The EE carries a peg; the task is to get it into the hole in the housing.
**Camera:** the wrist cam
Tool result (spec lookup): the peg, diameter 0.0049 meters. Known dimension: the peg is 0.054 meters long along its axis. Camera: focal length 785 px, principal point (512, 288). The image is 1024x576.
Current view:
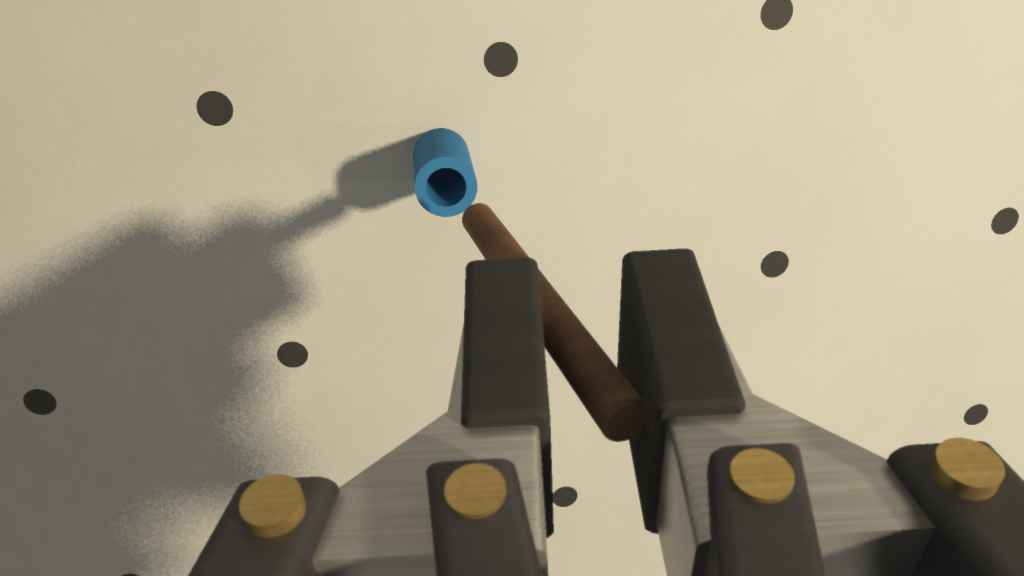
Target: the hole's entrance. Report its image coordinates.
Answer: (446, 187)
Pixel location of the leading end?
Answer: (476, 217)
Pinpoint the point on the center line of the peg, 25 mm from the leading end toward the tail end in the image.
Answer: (529, 289)
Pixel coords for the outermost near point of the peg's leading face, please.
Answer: (474, 205)
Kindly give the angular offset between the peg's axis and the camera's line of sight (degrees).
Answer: 26°
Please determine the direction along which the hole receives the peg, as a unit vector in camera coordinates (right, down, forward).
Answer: [-0.12, -0.43, 0.89]
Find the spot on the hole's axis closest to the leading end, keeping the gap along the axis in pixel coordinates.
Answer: (450, 212)
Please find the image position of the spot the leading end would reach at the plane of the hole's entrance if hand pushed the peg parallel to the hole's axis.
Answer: (470, 191)
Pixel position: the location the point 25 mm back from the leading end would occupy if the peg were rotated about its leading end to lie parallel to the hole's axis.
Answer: (494, 289)
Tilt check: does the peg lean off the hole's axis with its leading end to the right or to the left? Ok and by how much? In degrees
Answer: left, 10°
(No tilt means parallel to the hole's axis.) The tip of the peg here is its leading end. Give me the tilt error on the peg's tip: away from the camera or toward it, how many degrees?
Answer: Toward the camera, 3°
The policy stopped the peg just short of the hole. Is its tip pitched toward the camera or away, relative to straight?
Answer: Its tip is pitched toward the camera.
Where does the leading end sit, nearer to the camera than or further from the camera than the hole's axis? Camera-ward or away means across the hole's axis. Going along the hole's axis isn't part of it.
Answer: further
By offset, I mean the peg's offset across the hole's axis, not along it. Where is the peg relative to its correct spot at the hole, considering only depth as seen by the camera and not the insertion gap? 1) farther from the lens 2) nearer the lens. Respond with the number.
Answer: 1
